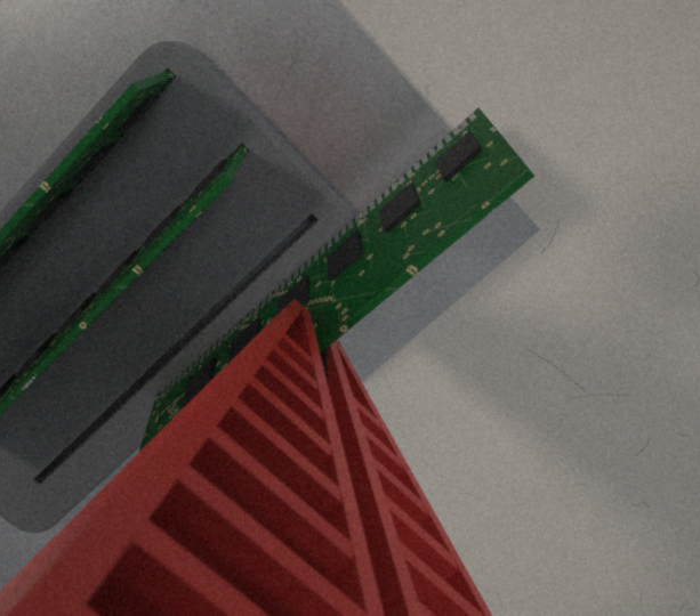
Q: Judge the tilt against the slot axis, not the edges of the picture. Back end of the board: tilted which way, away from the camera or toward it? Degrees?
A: Away from the camera, 7°
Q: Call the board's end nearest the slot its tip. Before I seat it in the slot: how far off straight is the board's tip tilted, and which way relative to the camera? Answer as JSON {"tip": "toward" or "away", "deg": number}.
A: {"tip": "toward", "deg": 7}
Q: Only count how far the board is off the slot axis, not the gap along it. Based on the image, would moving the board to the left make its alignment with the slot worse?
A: No
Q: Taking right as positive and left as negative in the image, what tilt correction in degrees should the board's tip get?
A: 2°
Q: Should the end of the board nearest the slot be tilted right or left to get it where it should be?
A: right
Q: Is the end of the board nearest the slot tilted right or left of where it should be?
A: left
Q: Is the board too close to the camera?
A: Yes.
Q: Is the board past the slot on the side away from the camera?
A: No
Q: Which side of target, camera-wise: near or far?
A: Near.
